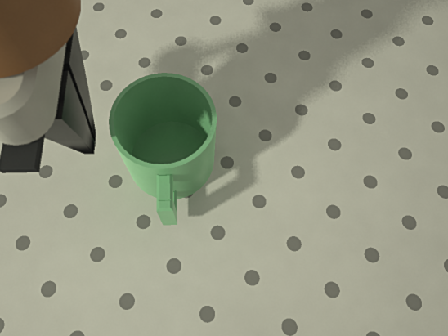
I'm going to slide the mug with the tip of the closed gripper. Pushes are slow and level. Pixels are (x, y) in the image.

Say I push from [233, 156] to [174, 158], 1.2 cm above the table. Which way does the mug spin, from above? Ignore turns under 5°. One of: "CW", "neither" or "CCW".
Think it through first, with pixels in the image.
In the image, it goes mostly left.
The center of mass is at [168, 149]. Projected to the push's height, it's at [170, 159].
The push's line passes through the center of mass.
Pushing left, through the center of mass, slides it with almost no turn.
Answer: neither
